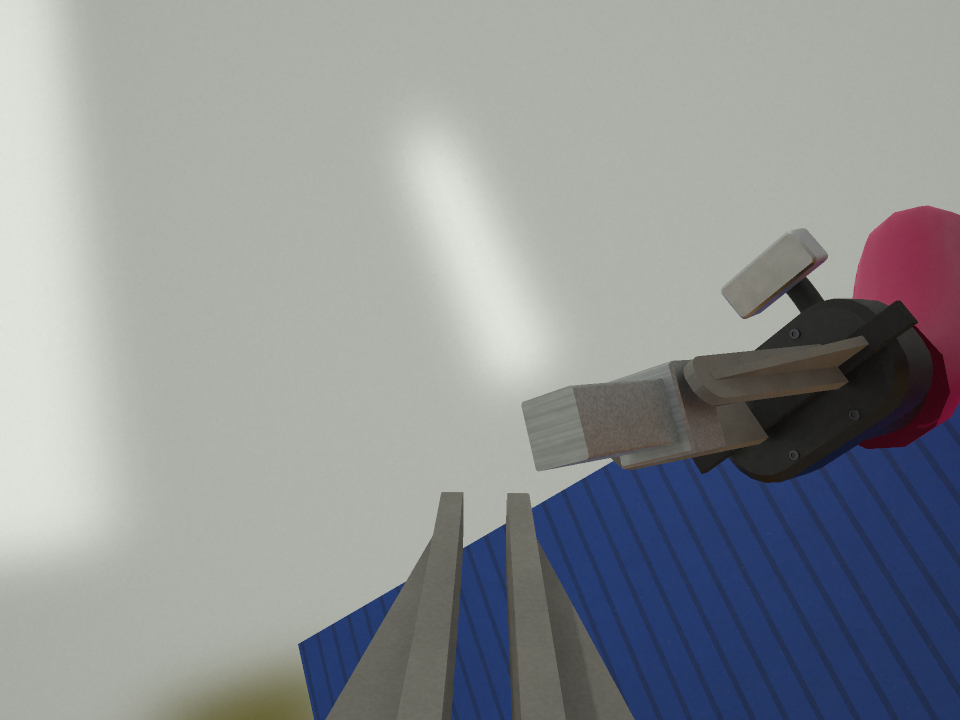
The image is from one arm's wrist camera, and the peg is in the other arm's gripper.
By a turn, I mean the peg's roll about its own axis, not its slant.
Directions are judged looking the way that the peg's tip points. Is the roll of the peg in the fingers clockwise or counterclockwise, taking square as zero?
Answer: counterclockwise
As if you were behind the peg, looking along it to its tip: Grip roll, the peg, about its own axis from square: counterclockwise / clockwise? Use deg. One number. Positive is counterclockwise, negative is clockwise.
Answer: 20
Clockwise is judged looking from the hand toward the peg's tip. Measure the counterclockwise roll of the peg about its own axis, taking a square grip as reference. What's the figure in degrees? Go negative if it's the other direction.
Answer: 20
